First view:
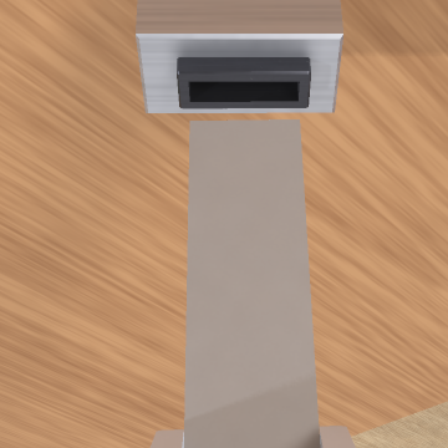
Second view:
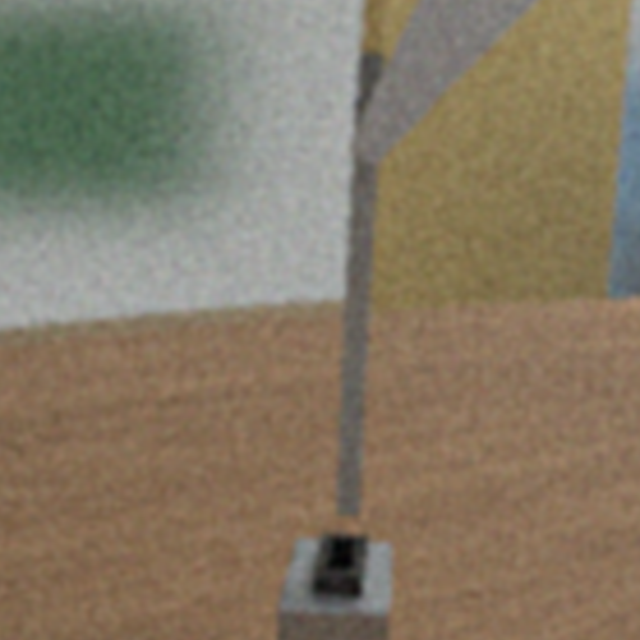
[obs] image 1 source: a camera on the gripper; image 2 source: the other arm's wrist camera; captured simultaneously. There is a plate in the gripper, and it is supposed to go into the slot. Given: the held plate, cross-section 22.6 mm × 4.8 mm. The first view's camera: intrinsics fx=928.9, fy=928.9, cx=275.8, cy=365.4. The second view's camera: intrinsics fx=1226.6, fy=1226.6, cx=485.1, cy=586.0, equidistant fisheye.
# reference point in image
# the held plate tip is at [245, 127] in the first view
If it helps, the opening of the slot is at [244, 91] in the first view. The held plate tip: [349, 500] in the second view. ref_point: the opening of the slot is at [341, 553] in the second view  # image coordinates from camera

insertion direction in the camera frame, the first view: [-0.03, -0.87, 0.49]

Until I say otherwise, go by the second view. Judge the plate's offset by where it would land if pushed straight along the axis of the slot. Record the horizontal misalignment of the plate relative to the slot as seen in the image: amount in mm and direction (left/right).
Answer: 1.3 mm right

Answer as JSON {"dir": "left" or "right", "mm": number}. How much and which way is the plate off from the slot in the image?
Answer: {"dir": "right", "mm": 1.3}
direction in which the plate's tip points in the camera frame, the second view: [-0.07, 0.93, 0.35]
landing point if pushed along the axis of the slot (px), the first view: [244, 87]

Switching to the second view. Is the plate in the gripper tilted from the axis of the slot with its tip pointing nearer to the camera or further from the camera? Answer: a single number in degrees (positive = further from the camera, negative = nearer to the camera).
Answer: 0
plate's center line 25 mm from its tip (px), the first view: [247, 223]

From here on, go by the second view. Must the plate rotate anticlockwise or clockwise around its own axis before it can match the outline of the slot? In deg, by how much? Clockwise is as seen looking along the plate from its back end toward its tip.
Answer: 1° clockwise
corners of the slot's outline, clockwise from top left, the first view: [188, 81], [299, 81], [298, 101], [189, 101]
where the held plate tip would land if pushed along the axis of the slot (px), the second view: [347, 553]
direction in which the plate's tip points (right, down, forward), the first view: [-0.03, -0.87, 0.49]
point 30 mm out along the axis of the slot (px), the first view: [246, 200]
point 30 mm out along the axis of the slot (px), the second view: [346, 415]
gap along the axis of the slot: 11.8 mm
